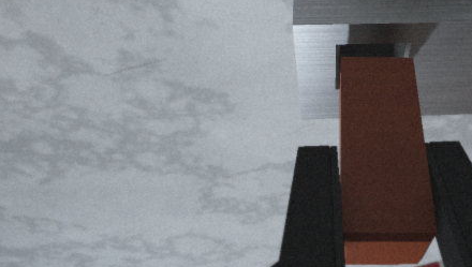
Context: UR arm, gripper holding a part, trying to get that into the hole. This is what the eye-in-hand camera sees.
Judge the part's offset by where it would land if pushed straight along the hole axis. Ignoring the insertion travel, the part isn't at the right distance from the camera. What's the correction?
Move it farther from the camera.
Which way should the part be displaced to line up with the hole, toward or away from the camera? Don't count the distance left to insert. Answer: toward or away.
away
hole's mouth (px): (371, 67)
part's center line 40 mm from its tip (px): (384, 244)
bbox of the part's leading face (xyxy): [344, 56, 406, 93]
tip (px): (373, 76)
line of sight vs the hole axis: 52°
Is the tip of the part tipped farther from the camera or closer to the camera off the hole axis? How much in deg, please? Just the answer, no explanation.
0°
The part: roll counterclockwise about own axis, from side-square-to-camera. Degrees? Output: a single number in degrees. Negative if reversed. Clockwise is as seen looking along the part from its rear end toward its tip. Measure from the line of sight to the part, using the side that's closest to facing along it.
-7
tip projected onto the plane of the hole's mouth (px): (371, 56)
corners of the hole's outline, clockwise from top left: (339, 46), (407, 45), (398, 85), (338, 87)
